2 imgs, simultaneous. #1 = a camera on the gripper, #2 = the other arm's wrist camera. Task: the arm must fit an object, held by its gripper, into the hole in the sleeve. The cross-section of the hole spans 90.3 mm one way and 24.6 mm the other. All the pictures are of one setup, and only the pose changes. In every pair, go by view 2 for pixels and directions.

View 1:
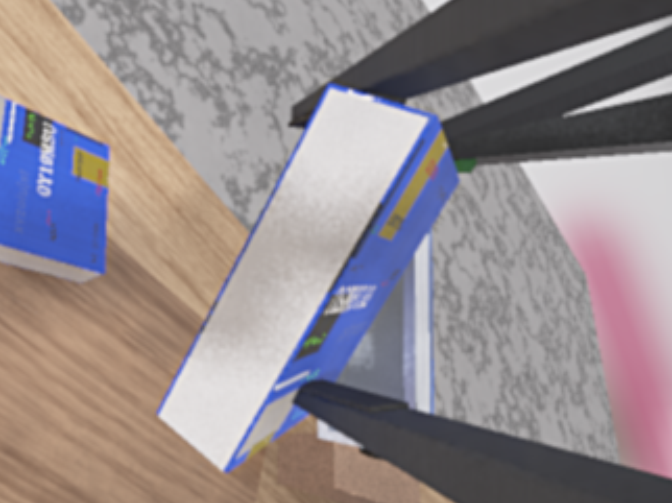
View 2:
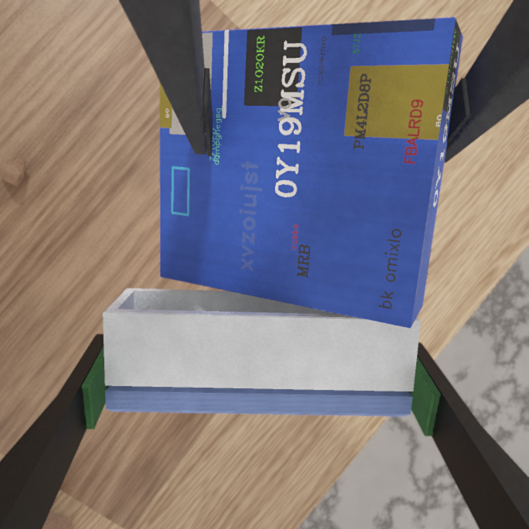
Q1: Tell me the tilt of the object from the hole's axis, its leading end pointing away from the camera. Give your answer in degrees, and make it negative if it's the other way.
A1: 3.9
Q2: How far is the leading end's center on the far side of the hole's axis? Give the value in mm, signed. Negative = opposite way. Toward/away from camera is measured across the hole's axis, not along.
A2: 3
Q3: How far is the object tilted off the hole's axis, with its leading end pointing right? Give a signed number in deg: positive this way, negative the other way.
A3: -1.2
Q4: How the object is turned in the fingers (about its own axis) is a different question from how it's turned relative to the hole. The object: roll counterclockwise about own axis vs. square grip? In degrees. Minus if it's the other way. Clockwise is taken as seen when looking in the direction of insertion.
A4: -28.3
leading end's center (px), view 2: (283, 291)
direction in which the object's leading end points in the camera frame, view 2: [-0.05, 0.96, 0.26]
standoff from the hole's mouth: 3 mm

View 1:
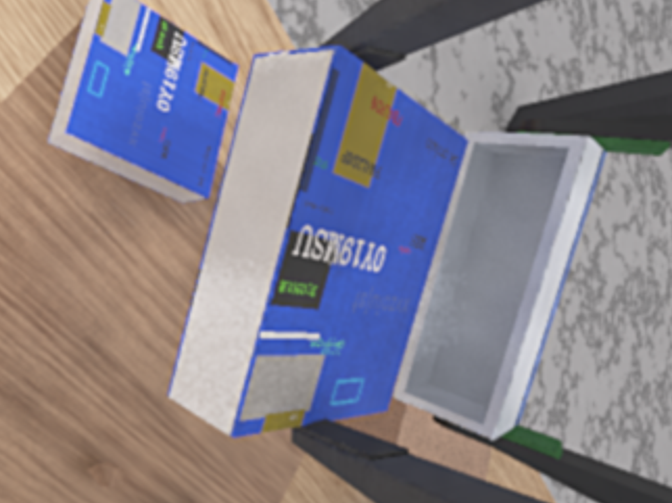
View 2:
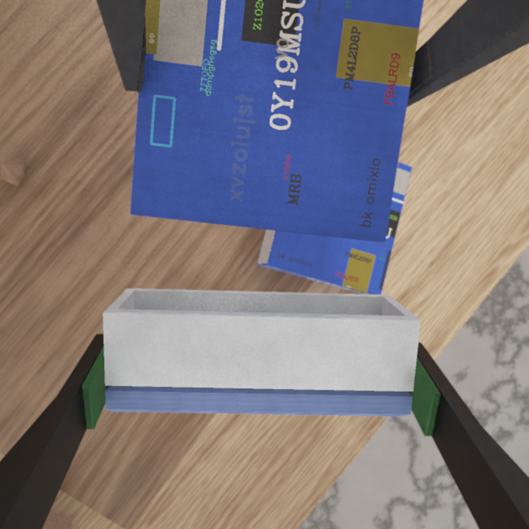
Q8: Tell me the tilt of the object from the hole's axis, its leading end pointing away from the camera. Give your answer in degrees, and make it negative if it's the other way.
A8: -1.6
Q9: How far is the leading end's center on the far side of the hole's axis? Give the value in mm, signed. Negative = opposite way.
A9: 18
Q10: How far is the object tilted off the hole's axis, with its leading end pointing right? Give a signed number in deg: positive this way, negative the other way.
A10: -4.5
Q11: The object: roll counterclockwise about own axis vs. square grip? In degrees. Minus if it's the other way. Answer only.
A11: -13.7
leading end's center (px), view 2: (257, 226)
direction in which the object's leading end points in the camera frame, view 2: [-0.11, 0.98, 0.17]
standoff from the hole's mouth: 24 mm

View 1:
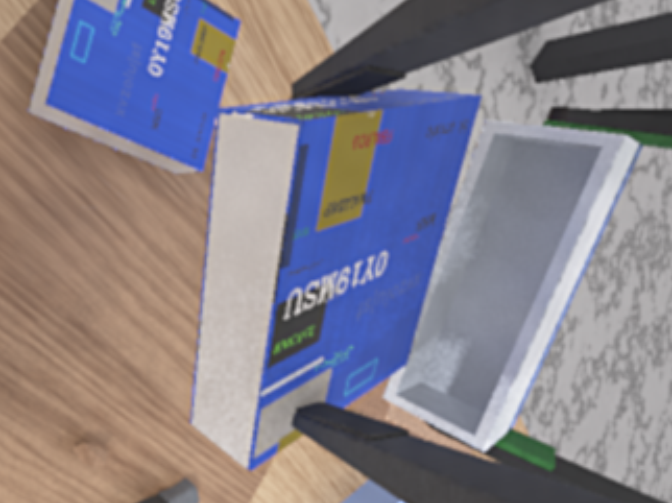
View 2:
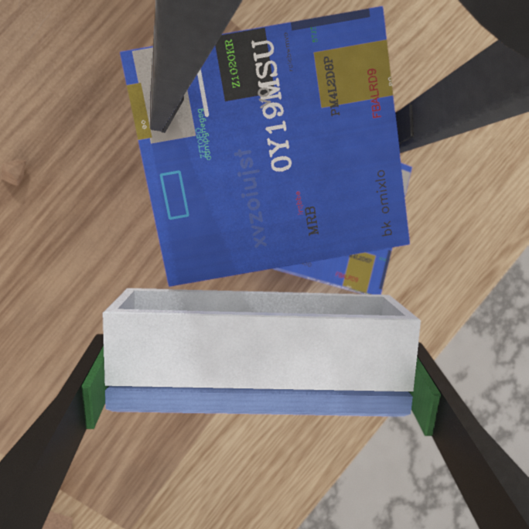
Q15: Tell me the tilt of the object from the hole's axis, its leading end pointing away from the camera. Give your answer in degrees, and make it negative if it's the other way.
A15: -0.2
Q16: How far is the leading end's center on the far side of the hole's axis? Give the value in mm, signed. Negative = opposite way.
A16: 24
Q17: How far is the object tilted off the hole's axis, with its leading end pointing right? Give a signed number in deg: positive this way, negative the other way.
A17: 11.7
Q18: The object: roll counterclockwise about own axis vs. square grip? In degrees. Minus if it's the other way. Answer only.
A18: -20.2
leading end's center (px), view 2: (286, 261)
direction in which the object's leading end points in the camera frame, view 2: [0.17, 0.97, 0.18]
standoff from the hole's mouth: 10 mm
